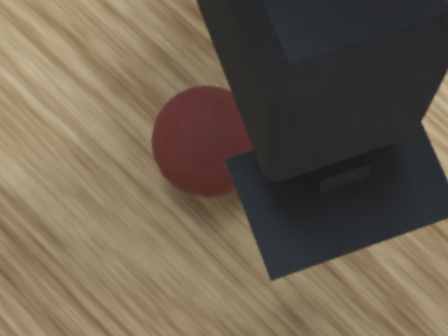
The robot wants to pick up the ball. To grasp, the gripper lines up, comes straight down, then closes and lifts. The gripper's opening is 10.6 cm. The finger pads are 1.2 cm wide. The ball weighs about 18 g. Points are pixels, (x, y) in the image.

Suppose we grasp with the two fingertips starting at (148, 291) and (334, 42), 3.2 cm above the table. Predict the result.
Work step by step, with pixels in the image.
Way in: clear.
The fingers overlap it by 0.2 cm from their tips.
They meet a corner or a slope.
That's too steep for friction to hold.
Answer: It slips out as the fingers close.
